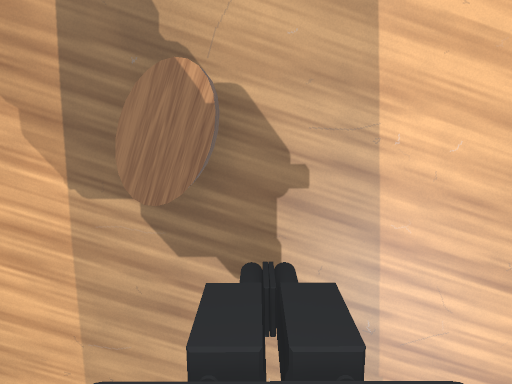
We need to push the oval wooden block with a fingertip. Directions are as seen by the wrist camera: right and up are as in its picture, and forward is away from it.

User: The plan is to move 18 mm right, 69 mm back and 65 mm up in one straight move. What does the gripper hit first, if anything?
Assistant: Nothing
